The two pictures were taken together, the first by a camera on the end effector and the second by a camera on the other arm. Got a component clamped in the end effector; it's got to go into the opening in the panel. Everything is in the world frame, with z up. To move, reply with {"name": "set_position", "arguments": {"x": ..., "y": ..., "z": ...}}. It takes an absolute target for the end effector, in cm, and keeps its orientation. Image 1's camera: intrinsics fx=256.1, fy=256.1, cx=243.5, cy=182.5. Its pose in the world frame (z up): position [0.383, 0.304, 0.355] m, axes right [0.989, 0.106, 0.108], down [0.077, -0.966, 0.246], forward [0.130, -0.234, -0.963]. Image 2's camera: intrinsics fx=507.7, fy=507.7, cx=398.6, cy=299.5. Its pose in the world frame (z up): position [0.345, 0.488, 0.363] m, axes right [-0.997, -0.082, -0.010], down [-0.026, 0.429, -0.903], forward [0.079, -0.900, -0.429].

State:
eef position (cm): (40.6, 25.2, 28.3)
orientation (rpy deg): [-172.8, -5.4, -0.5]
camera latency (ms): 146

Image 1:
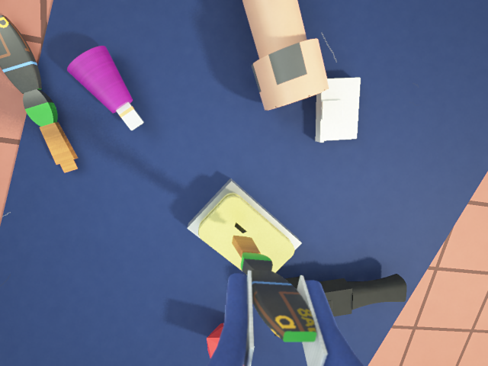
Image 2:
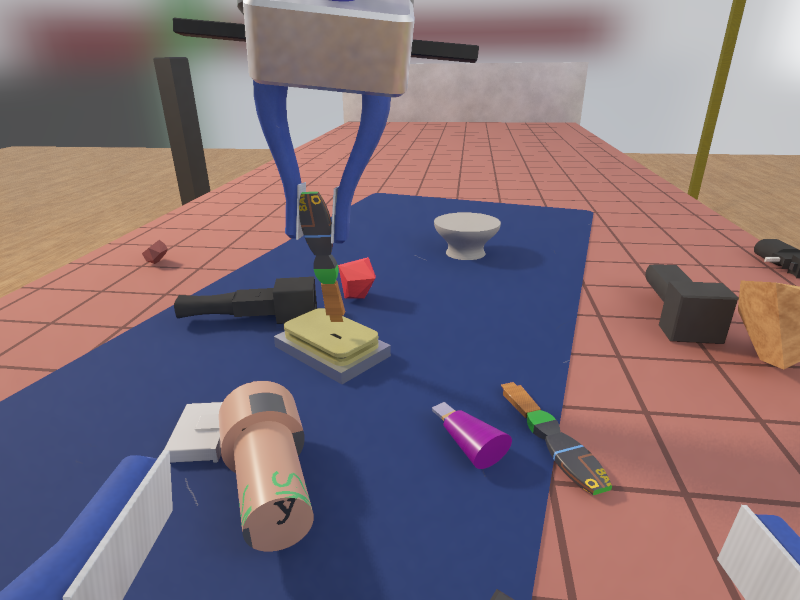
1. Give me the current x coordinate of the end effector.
40.6 cm

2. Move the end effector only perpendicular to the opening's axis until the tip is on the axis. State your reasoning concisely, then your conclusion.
Now at (40.6, 25.2, 28.3)
Move by (0.1, 0.1, 0.0)
x: 40.6 + 0.1 = 40.7
y: 25.2 + 0.1 = 25.3
z: 28.3 + 0.0 = 28.3
So: {"name": "set_position", "arguments": {"x": 40.7, "y": 25.3, "z": 28.3}}

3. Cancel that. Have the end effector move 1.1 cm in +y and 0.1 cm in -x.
{"name": "set_position", "arguments": {"x": 40.5, "y": 26.3, "z": 28.3}}

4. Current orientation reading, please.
[-172.8, -5.4, -0.5]
